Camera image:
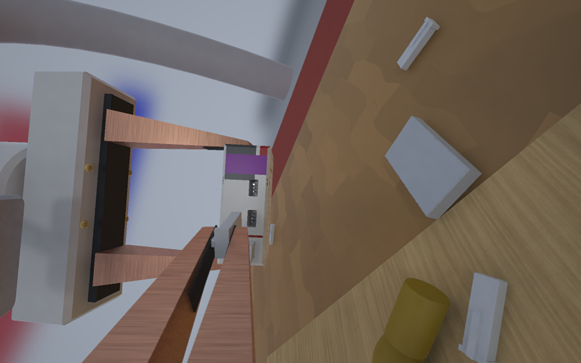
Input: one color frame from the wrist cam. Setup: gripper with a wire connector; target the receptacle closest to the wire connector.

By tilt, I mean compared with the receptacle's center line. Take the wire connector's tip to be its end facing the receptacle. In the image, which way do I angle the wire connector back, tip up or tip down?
Tip down
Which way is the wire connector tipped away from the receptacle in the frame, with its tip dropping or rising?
rising
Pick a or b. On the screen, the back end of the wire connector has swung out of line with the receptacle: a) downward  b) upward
a
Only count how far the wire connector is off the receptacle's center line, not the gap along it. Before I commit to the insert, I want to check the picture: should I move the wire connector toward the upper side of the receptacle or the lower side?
Move it toward the lower side in the picture.
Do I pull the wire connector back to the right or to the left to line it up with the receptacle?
right
